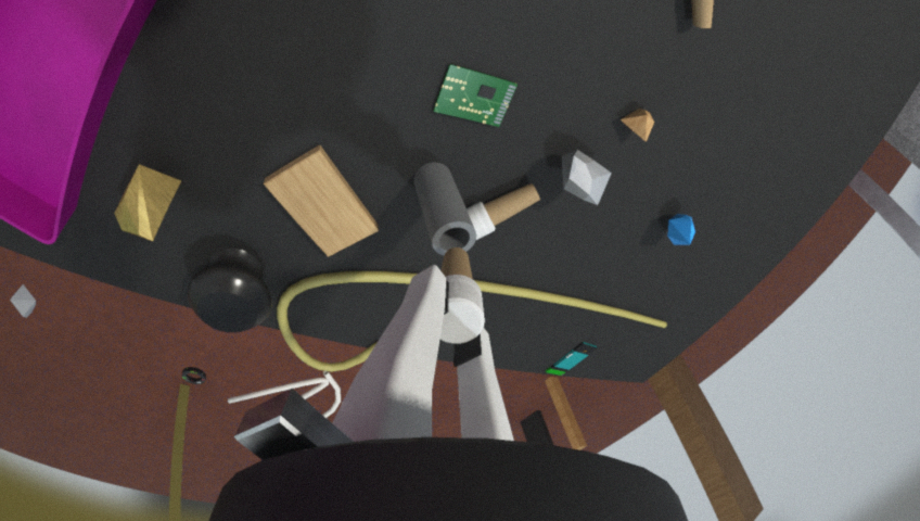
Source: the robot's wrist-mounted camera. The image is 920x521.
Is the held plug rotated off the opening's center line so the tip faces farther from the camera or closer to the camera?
Farther
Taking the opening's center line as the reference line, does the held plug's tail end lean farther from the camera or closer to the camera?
Closer
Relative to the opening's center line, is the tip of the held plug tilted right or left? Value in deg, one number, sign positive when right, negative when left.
8
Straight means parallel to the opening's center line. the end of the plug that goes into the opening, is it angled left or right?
right
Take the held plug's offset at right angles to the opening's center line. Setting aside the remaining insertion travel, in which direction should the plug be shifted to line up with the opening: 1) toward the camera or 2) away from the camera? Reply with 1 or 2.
1
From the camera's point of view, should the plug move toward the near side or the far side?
Toward the near side.
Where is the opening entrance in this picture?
(454, 239)
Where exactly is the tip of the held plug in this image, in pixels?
(456, 258)
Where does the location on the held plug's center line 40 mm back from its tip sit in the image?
(456, 311)
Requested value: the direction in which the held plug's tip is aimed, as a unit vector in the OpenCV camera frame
[-0.01, -0.45, 0.89]
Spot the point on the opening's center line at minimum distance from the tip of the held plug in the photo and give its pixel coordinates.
(460, 254)
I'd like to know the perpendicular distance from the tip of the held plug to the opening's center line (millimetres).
2 mm
